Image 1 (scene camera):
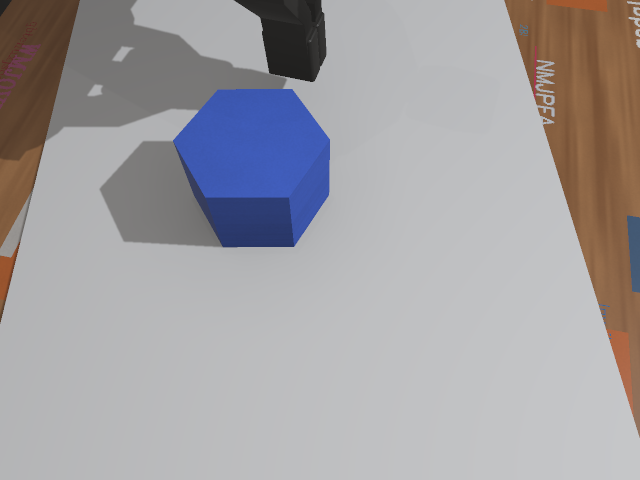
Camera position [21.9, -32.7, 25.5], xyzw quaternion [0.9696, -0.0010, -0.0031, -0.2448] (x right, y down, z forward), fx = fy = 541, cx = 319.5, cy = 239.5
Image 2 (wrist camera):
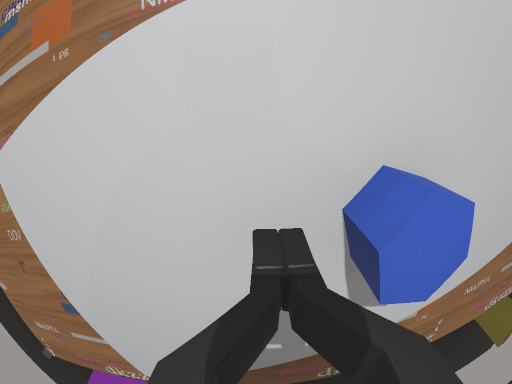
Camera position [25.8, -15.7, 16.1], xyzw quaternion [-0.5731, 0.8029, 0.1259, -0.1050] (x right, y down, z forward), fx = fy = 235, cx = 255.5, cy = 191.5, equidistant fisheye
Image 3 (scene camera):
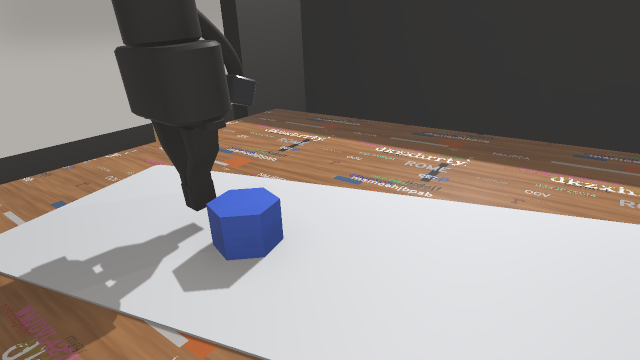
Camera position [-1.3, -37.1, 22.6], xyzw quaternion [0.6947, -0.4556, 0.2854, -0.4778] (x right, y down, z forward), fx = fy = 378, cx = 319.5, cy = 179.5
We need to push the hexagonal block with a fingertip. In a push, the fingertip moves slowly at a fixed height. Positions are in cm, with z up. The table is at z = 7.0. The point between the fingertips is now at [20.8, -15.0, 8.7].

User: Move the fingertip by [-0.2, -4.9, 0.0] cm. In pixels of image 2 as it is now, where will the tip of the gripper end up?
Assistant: [393, 213]

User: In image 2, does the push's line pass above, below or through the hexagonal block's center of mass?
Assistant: Above it

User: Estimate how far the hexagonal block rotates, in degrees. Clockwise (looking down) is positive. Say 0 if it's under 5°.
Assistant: 24
